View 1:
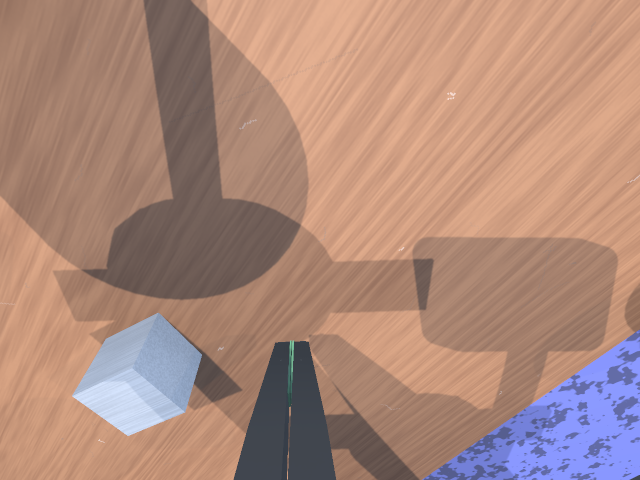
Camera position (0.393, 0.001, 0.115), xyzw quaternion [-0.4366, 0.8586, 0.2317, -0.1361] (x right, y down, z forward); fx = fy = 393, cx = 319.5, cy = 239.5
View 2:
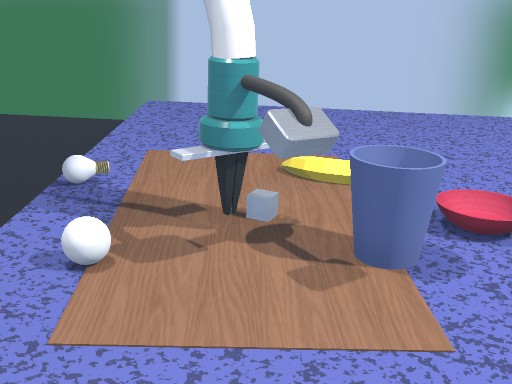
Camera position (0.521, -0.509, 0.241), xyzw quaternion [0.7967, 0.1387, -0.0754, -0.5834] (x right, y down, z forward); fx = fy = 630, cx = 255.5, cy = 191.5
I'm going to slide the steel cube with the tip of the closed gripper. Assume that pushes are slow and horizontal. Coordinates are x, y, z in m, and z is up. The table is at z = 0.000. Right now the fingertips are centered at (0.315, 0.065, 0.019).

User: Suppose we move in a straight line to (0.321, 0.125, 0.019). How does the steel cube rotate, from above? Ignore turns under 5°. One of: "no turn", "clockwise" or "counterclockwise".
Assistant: clockwise

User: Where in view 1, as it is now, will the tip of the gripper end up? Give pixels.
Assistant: (156, 406)

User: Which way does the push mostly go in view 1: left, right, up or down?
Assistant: left

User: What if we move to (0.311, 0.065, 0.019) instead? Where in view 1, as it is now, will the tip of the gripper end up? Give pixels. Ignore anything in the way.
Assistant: (300, 354)
